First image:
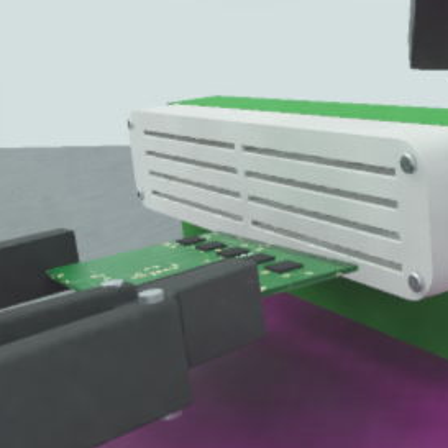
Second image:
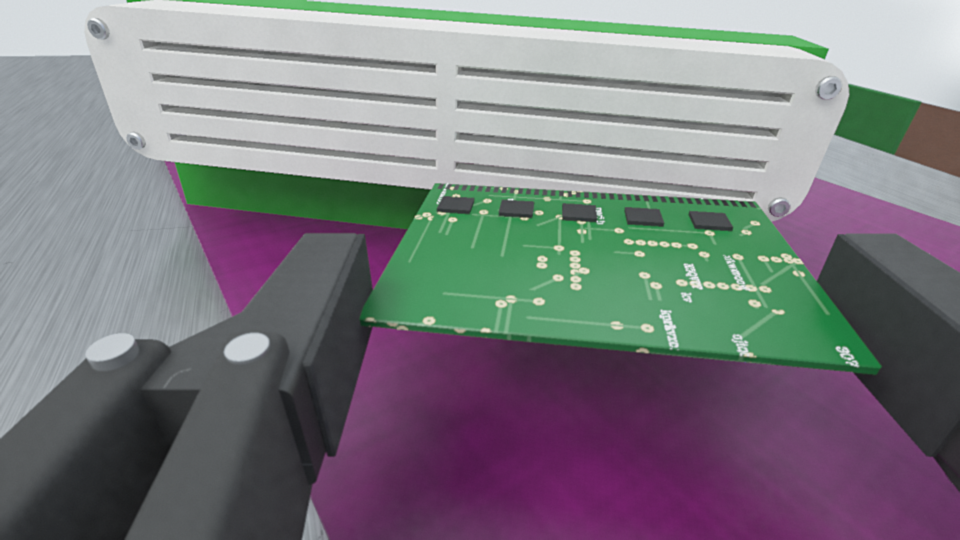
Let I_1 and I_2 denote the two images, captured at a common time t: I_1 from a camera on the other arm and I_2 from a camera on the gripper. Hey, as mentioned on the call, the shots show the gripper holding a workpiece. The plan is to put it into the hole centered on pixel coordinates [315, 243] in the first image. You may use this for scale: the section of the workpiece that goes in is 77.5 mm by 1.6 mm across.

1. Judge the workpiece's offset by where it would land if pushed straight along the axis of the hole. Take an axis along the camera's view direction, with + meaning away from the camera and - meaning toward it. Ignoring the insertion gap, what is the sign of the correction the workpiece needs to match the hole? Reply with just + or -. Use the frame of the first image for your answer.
-

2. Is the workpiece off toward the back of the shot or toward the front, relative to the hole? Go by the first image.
Toward the back

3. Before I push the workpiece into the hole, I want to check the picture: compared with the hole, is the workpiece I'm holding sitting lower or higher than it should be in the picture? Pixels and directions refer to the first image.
higher

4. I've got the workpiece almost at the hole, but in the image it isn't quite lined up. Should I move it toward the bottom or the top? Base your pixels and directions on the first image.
bottom

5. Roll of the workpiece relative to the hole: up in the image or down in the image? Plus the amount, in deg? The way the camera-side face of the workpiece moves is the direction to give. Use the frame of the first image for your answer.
Up, 3°
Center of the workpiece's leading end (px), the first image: [279, 247]
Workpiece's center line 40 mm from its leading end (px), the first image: [149, 280]
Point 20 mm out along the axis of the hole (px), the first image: [255, 258]
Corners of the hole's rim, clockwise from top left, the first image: [252, 220], [397, 264], [397, 272], [252, 226]
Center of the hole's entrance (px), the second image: [600, 181]
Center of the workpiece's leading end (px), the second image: [588, 194]
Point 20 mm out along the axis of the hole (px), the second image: [605, 214]
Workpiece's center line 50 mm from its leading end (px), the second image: [599, 318]
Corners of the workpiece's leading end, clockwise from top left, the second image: [441, 182], [748, 200], [746, 206], [441, 188]
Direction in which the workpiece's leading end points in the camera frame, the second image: [0.14, -0.54, 0.83]
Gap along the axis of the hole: 1.0 cm
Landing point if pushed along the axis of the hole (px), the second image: [587, 179]
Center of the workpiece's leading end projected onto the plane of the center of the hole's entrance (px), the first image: [309, 240]
